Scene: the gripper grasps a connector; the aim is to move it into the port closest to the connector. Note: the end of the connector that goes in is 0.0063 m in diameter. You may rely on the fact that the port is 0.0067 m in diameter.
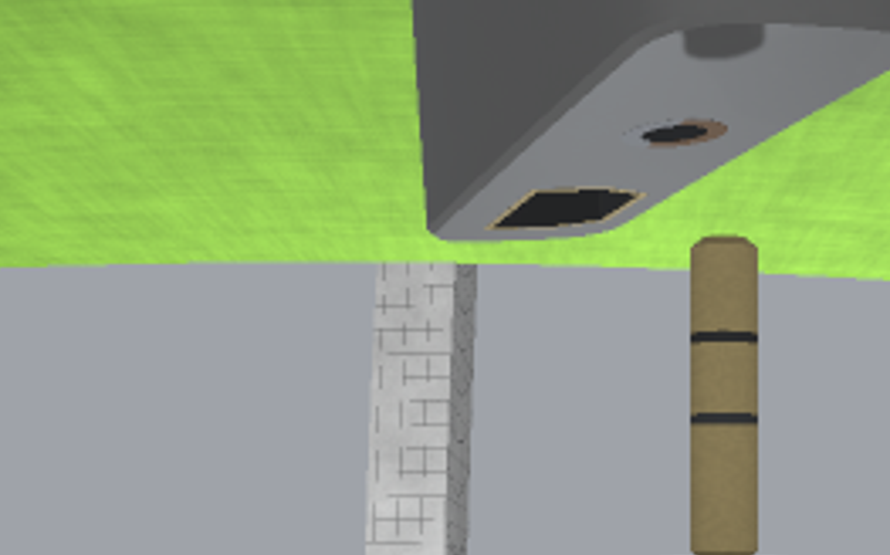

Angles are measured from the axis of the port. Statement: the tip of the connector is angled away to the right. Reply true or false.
true

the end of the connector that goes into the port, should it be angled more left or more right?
left

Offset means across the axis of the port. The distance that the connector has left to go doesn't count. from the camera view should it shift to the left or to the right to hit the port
to the left

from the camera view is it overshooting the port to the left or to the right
to the right

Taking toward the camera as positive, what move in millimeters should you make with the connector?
-9.4 mm

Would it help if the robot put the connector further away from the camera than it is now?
Yes
